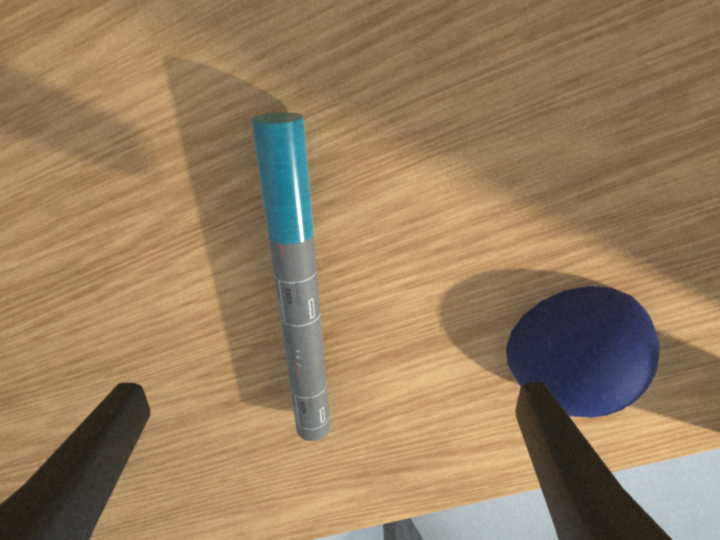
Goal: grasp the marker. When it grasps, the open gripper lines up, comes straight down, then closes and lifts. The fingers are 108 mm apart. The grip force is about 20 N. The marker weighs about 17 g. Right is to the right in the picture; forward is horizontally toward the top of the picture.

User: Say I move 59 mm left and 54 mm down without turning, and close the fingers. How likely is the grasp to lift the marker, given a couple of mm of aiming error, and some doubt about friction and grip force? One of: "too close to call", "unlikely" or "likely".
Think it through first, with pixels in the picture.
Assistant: Open fingertips: [53, 294] and [326, 293]
Their height above the table: 5 mm
Way in: clear.
The fingers overlap it by 11 mm from their tips.
Width at the pads: 15 mm
Once gripped, the pads press on it head-on.
Weight: about 17 g
Center of mass: [299, 302], 2 mm horizontally from the middle of where it's gripped
The pads can hold that.
Answer: likely

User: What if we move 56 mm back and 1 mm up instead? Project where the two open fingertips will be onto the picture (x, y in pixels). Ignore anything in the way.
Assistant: [183, 513] and [490, 514]

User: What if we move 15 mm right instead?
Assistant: [198, 399] and [569, 399]

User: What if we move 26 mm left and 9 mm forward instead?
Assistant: [47, 375] and [429, 375]

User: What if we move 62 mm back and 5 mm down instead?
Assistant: [192, 508] and [484, 509]

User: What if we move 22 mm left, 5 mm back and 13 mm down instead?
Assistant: [98, 379] and [433, 379]

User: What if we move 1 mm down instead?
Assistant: [148, 395] and [516, 395]
